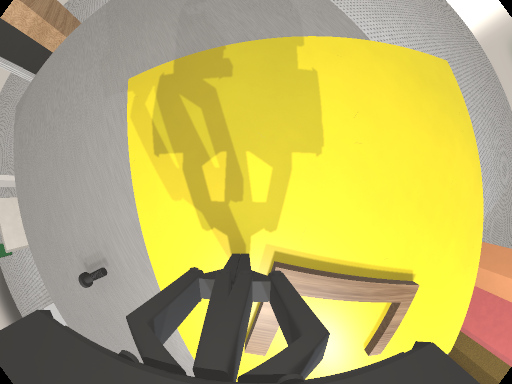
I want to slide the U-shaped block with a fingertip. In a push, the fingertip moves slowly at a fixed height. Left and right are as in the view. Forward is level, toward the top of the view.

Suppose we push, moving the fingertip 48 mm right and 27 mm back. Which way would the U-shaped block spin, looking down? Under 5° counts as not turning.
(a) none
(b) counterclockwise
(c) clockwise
a
